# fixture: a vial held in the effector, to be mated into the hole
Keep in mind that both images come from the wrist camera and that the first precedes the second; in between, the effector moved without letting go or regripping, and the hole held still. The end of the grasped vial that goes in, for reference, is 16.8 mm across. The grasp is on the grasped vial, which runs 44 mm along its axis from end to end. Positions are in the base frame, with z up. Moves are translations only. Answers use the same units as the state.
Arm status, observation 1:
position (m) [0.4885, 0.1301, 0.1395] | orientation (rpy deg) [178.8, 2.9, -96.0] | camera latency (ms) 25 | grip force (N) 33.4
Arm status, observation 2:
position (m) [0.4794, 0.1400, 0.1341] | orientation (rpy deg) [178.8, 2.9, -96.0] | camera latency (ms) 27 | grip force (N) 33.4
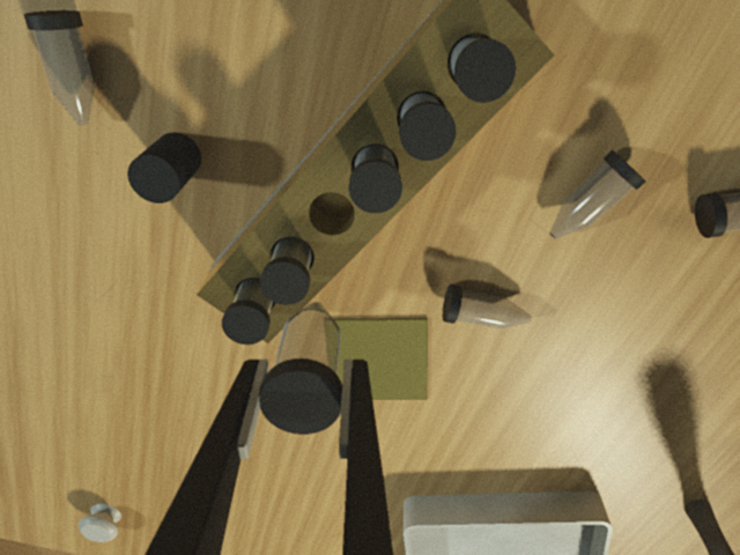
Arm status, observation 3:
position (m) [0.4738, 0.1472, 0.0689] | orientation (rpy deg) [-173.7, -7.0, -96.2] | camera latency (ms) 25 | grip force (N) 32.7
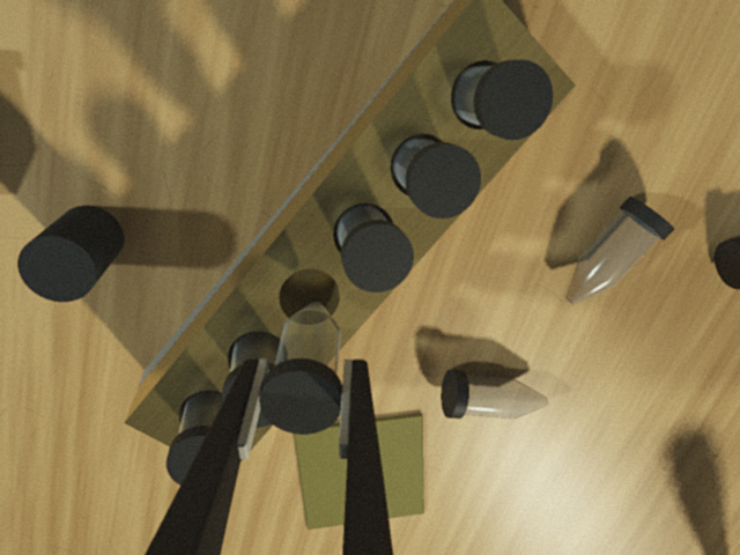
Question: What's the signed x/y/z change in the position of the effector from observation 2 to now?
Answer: [-0.0056, 0.0072, -0.0652]
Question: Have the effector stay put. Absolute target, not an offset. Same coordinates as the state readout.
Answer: [0.4738, 0.1472, 0.0689]
